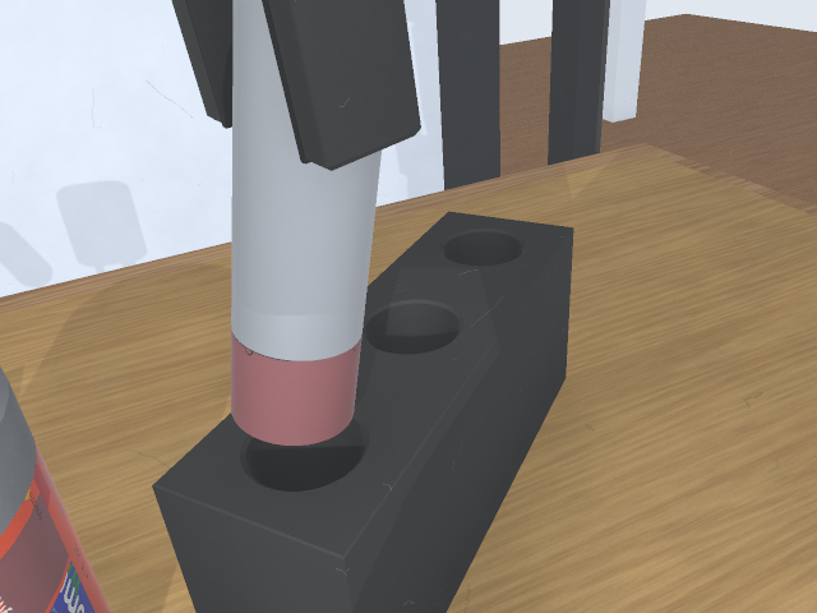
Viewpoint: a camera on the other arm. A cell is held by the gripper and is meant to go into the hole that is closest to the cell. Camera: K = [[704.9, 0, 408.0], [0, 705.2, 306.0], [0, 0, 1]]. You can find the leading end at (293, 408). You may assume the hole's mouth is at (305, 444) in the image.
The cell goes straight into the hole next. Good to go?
Not yet. Swing the cell's top 11 degrees left, pivoting on its leading end. Move the cell 0.9 mm right. Then guide it straight in.
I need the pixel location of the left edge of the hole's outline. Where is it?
(244, 457)
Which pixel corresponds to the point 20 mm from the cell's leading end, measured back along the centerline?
(299, 307)
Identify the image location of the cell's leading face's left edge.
(230, 411)
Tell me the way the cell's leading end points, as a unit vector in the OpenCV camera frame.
[-0.12, 0.88, 0.47]
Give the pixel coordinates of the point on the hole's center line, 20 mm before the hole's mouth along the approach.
(288, 352)
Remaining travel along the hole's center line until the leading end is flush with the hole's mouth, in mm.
8.8 mm
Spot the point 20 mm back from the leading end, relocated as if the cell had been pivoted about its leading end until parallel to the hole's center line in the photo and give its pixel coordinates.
(274, 309)
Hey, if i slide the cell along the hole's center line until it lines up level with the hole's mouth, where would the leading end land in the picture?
(300, 446)
